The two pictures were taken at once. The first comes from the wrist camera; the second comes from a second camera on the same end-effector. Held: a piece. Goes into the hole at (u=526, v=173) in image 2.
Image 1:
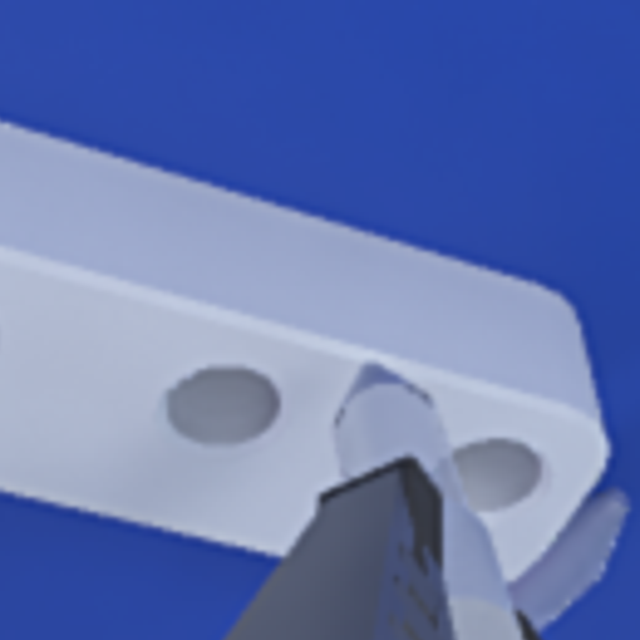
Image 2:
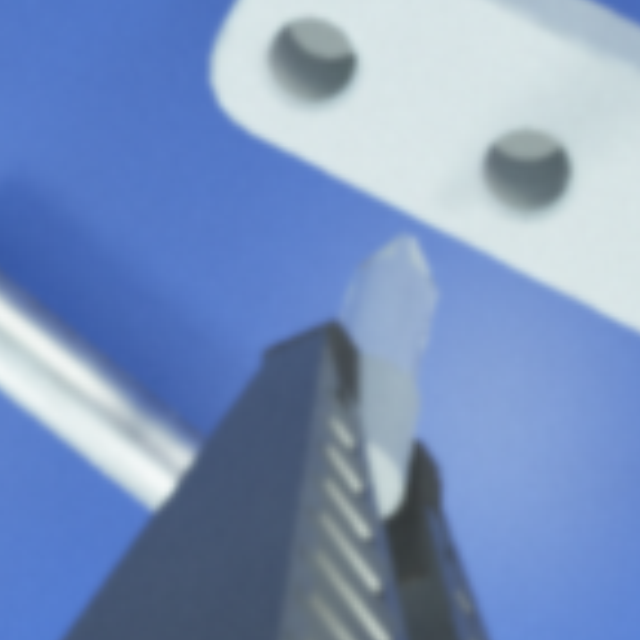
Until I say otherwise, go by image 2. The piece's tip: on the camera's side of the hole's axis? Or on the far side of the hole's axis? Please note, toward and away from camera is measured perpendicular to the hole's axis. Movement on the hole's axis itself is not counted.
Far side
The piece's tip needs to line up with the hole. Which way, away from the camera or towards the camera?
Towards
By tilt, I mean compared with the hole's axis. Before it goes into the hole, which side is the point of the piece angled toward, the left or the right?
It's angled toward the right.
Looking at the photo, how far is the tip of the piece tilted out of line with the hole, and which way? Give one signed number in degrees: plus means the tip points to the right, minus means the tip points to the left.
3.8°
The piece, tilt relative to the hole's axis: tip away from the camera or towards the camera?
Towards
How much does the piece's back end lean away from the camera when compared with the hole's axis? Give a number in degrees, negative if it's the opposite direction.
+10.6
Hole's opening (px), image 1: (223, 414)
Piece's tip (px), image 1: (371, 372)
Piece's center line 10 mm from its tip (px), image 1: (386, 430)
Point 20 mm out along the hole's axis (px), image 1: (227, 563)
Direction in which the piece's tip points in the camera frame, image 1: [-0.21, -0.40, 0.89]
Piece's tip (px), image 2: (406, 243)
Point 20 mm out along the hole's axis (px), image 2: (525, 243)
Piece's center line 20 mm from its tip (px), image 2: (379, 343)
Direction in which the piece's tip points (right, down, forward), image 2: [0.17, -0.44, 0.88]
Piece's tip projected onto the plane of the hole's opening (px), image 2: (408, 228)
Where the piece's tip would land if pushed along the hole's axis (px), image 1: (368, 342)
